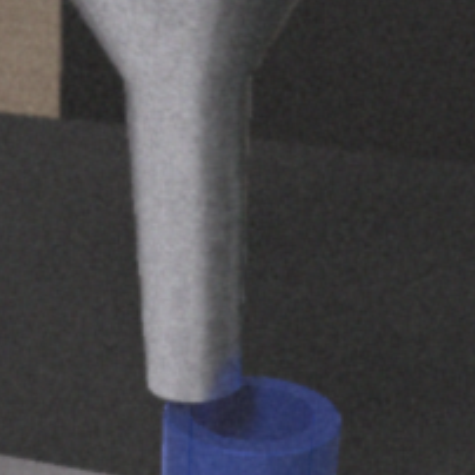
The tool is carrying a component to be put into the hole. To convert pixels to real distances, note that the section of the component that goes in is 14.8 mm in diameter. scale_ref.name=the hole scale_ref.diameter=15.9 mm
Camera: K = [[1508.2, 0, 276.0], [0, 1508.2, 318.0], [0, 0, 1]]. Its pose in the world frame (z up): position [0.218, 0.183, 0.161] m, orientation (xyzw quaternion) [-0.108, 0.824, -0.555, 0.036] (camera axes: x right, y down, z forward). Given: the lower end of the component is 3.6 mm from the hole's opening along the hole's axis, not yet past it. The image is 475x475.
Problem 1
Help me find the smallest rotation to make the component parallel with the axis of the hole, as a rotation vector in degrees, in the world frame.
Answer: [0, -4, 0]
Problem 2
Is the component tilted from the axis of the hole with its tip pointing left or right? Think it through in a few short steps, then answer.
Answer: Tip at (194, 382)
30 mm back along its center line: (189, 152)
If it were straight, that would be at (204, 153)
The difference has a component of 15.4 px left
At about 8.42 px/mm, that's 15.4 / 8.42 = 1.8 mm
Its upper end leans asin(1.8 / 30) = 3° that way, so its tip points right
Answer: right
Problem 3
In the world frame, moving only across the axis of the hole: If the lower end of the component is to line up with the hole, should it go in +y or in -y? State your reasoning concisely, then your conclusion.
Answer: Move right ≈ 7.6 mm, along [-0.97, -0.23, 0.00]
Move away from the camera ≈ -0.5 mm, along [0.23, -0.97, 0.00]
y: 7.6 × -0.23 + -0.5 × -0.97 = -1.3 mm
Answer: -y
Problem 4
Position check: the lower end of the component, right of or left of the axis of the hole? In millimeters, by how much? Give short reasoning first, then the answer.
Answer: Tip at (194, 382), hole at (252, 412)
Gap along the axis ≈ 3.6 mm
Pushed straight in, it lands at (193, 407)
Its miss has a component of 59.5 px left
Scale that way ≈ 7.86 px/mm
Offset = 59.5 / 7.86 = 7.6 mm
Answer: 7.6 mm left
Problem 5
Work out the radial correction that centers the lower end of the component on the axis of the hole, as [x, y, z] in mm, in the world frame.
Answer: [-7.5, -1.2, 0.0]
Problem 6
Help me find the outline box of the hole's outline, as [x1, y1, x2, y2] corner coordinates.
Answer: [190, 385, 315, 441]
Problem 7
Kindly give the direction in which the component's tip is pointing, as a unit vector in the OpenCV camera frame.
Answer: [0.00, 0.93, 0.37]
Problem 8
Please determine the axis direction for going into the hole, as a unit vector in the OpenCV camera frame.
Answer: [-0.06, 0.92, 0.38]
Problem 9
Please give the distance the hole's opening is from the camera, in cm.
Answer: 19.2 cm
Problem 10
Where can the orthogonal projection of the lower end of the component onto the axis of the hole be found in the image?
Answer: (254, 387)
